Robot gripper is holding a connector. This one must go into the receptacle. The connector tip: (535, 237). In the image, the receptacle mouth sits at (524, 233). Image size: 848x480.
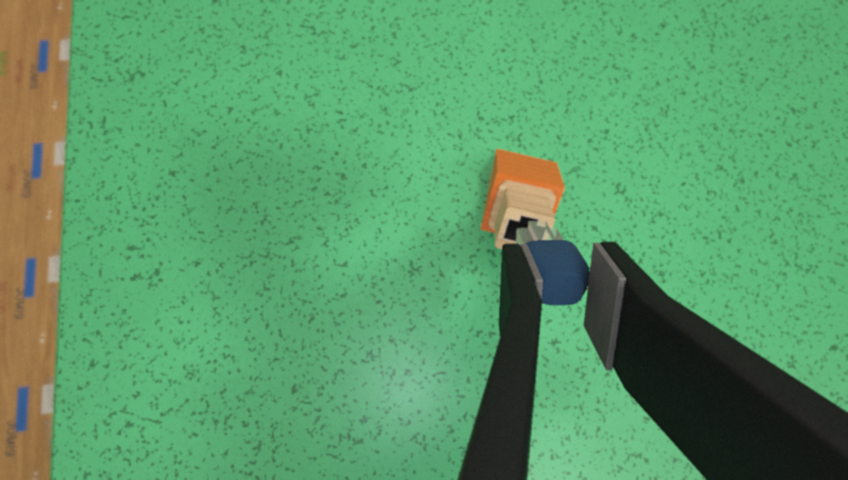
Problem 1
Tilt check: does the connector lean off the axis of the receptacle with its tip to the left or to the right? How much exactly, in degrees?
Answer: left, 7.2°
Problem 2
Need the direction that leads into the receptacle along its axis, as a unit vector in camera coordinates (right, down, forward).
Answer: [0.10, -0.49, 0.87]
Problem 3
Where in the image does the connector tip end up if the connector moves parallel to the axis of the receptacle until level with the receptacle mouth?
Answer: (531, 213)
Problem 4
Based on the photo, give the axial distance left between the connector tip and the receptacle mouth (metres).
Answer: 0.0161 m
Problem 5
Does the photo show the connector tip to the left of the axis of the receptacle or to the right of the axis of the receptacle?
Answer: right
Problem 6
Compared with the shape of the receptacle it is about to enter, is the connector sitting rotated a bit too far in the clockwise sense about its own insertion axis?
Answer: No
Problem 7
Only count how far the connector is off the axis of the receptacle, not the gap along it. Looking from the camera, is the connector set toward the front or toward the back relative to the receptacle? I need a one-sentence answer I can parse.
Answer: It is set toward the front.
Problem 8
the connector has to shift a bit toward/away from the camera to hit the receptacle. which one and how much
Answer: away, 6.6 mm
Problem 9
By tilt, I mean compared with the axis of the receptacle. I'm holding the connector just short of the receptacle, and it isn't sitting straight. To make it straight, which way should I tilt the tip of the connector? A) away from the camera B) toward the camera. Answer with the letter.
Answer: B
